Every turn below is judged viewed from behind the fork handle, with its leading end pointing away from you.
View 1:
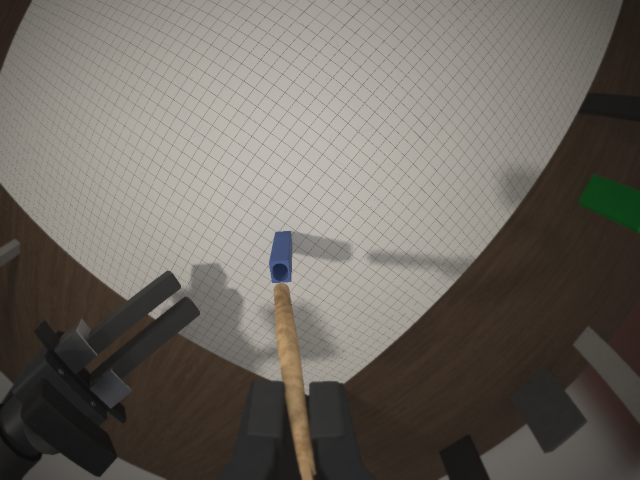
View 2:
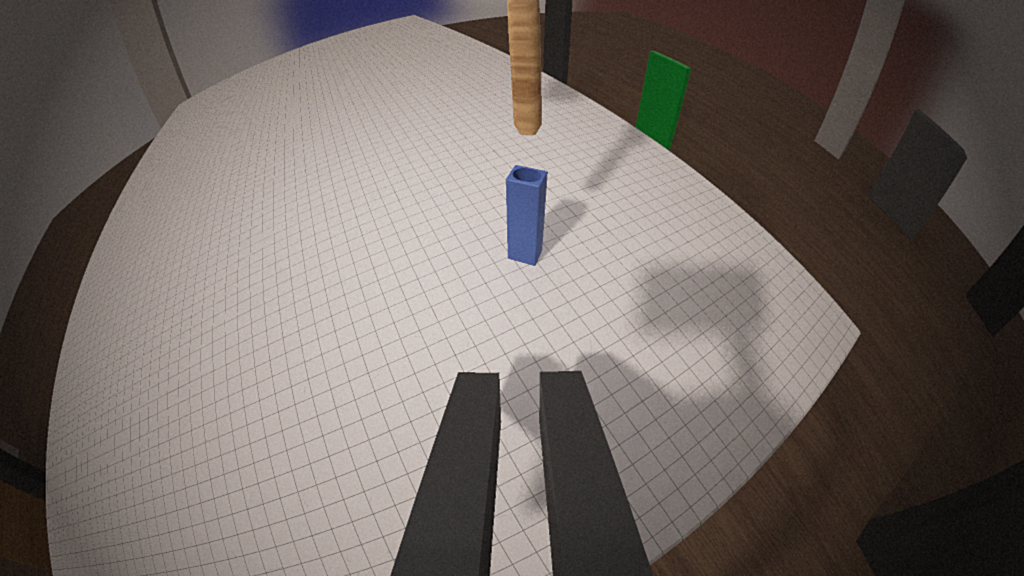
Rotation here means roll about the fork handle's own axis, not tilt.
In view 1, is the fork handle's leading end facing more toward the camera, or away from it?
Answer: Away
